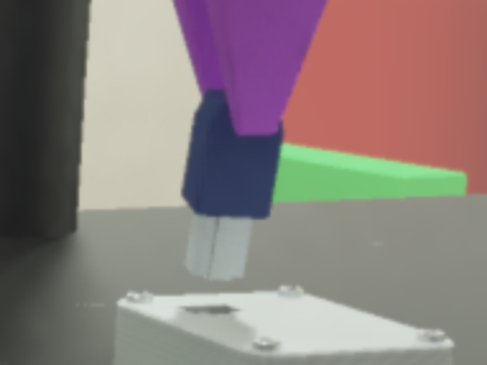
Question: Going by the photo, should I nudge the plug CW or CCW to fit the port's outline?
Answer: Nudge it 14° CCW.
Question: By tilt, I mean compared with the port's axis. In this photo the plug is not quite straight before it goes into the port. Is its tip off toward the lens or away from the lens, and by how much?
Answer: Away from the lens, 10°
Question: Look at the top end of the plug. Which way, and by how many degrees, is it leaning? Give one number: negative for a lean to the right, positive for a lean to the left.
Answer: -6°
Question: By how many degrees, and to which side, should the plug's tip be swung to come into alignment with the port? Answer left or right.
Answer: 6 degrees, right
